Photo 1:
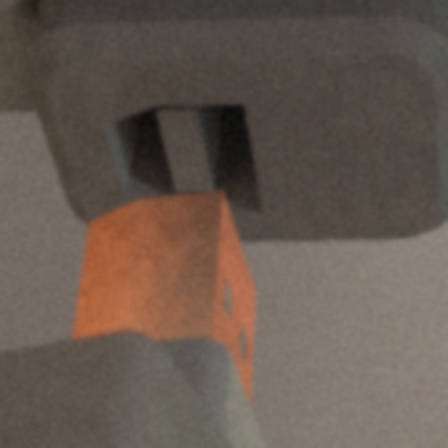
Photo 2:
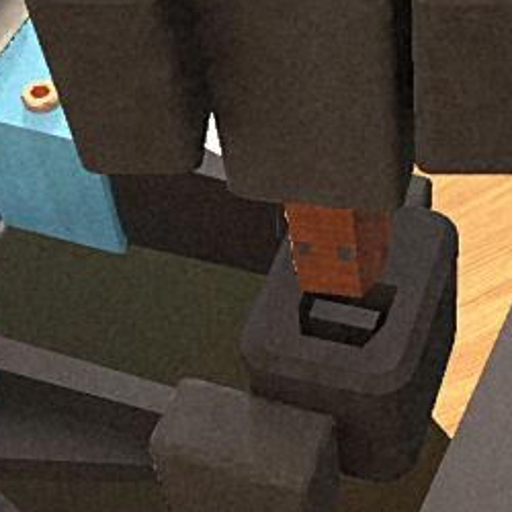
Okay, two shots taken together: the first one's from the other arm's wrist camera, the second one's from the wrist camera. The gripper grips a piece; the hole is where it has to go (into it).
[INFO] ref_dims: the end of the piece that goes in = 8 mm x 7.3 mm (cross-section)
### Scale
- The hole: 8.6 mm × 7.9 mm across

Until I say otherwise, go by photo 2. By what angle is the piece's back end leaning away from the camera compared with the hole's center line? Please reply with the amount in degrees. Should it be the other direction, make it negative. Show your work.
If it were straight, the piece would be seen about 40° from end-on
It's seen about 43° from end-on
Its back end leans 43 - 40 = 3° away from the camera, so its tip points towards the camera
Answer: 3
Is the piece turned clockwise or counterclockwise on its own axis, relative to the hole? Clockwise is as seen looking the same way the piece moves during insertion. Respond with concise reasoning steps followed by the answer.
Across its tip, its midline runs from x=296, y=260 to x=383, y=270
Matched to the hole, that would run from x=297, y=258 to x=382, y=273
So it's rolled about 5° counterclockwise
Answer: counterclockwise
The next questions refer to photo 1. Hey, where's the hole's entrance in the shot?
x=184, y=162
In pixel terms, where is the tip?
x=172, y=247
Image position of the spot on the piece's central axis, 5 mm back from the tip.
x=166, y=319
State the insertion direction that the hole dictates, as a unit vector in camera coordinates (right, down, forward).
[0.00, -0.80, 0.60]
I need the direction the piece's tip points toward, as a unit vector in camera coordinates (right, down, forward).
[-0.04, -0.78, 0.62]
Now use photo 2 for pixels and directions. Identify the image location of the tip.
x=339, y=265
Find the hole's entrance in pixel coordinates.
x=343, y=308
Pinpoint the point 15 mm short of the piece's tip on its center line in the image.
x=324, y=137
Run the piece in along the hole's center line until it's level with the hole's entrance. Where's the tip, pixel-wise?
x=344, y=308
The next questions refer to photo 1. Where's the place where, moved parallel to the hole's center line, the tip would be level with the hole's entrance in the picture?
x=185, y=162
